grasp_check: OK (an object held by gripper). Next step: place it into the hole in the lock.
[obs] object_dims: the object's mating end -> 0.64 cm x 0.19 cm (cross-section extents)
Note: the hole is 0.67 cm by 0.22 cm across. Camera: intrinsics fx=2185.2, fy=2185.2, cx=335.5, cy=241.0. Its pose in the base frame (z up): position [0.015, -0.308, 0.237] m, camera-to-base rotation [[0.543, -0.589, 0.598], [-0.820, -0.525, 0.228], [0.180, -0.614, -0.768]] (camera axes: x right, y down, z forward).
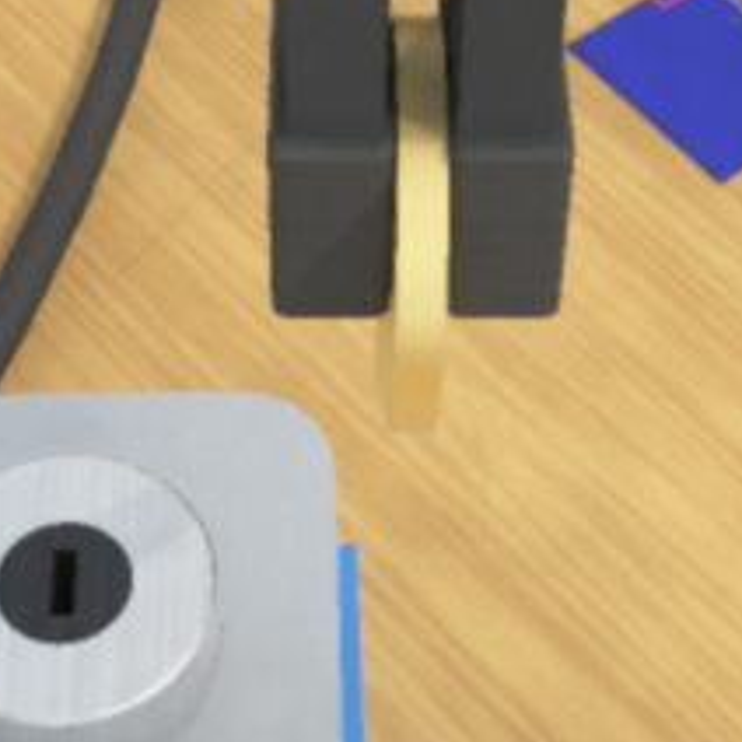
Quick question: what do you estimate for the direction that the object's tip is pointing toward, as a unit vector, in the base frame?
[0.40, 0.09, -0.91]

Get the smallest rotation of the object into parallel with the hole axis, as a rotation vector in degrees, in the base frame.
[-13, 18, -4]

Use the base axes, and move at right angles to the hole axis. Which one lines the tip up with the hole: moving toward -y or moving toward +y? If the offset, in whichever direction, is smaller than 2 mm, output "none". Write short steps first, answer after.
Move to the right ≈ -29.0 mm, along [0.62, -0.77, 0.17]
Move away from the viewer ≈ -7.1 mm, along [0.78, 0.62, -0.01]
y: -29.0 × -0.77 + -7.1 × 0.62 = 17.9 mm
=> +y

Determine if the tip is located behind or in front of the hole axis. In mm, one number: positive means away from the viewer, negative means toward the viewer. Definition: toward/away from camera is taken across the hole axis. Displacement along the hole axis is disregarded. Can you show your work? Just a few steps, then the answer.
Tip at [385, 373], hole at [63, 582]
Gap along the axis ≈ 18.5 mm
Pushed straight in, it lands at [381, 489]
Its miss has a component of 68.5 px away from the viewer
Scale that way ≈ 9.63 px/mm
Offset = 68.5 / 9.63 = 7.1 mm
=> 7.1

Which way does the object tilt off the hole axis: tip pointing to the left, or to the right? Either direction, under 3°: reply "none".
none

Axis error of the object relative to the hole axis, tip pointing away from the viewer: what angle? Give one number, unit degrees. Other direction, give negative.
22

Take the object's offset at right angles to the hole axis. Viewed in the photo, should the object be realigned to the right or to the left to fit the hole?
Left

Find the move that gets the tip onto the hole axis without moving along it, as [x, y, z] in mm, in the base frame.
[-23.4, 17.8, -5.0]

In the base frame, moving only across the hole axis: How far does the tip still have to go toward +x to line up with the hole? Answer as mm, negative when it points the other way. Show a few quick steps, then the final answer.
Move to the right ≈ -29.0 mm, along [0.62, -0.77, 0.17]
Move away from the viewer ≈ -7.1 mm, along [0.78, 0.62, -0.01]
x: -29.0 × 0.62 + -7.1 × 0.78 = -23.5 mm
=> -23.5
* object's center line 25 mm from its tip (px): [398, 298]
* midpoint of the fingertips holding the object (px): [412, 227]
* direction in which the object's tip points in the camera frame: [-0.02, 0.28, 0.96]
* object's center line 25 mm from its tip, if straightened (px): [393, 183]
